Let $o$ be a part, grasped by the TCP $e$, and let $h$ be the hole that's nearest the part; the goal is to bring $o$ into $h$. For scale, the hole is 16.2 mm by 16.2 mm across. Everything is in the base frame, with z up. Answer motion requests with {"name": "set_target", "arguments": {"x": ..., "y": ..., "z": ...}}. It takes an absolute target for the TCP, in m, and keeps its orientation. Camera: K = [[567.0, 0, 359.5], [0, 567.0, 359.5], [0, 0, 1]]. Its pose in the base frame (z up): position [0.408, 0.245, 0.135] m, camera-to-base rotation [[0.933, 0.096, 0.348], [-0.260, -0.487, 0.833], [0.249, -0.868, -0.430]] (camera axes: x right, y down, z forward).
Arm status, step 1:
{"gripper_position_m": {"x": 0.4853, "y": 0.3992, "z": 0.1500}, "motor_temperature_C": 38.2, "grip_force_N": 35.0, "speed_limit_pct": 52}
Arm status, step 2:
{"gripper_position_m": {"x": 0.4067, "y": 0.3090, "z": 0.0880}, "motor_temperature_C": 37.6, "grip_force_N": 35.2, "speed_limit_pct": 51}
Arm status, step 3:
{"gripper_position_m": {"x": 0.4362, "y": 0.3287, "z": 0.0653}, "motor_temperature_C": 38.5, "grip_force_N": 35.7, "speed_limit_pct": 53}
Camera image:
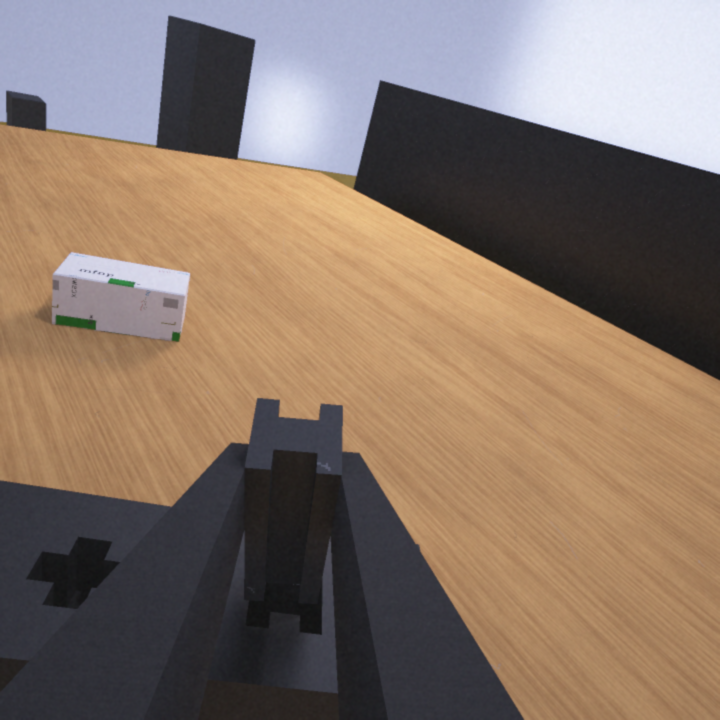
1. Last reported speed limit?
53%
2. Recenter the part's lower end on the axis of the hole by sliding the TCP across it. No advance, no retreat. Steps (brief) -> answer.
Now at {"x": 0.4362, "y": 0.3287, "z": 0.0653}
Move by {"x": 0.0011, "y": -0.0032, "z": 0.0000}
x: 0.4362 + 0.0011 = 0.4373
y: 0.3287 - 0.0032 = 0.3255
z: 0.0653 + 0.0000 = 0.0653
Final answer: {"name": "set_target", "arguments": {"x": 0.4373, "y": 0.3255, "z": 0.0653}}
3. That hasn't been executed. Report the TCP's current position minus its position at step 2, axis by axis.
{"x": 0.0295, "y": 0.0197, "z": -0.0227}
